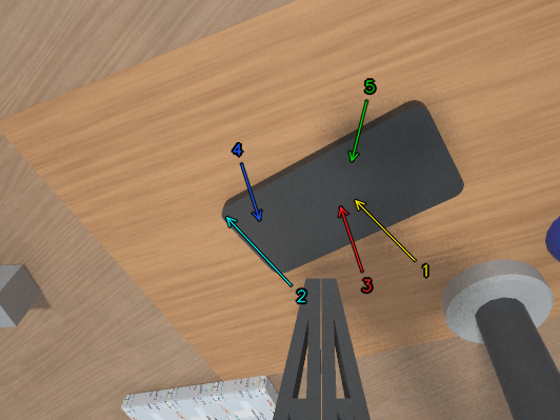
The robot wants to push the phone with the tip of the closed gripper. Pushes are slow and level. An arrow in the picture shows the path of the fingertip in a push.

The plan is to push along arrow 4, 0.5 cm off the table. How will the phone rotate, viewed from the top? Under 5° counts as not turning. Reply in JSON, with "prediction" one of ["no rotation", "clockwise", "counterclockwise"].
{"prediction": "counterclockwise"}
